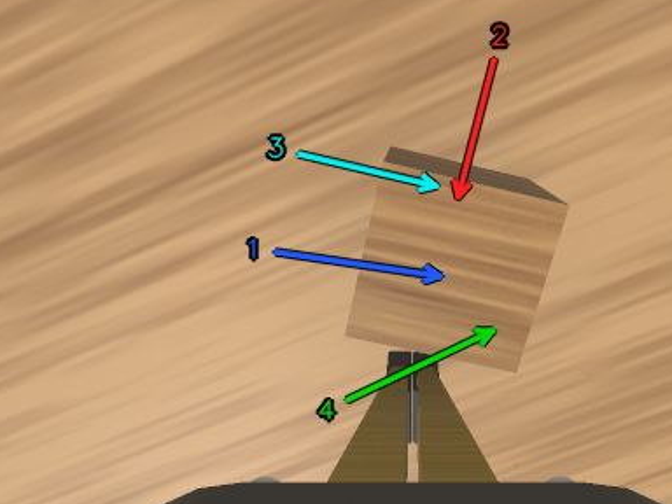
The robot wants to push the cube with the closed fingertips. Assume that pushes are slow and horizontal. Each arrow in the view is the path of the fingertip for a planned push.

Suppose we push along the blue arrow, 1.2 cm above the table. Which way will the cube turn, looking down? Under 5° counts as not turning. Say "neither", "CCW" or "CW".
CCW
